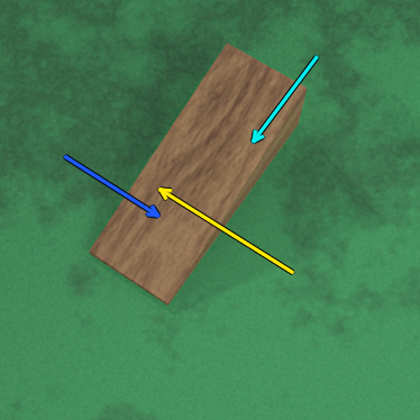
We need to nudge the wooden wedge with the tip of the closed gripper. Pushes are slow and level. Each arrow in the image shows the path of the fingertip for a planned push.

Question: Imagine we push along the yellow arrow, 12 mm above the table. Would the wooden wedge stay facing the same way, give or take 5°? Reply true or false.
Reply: false
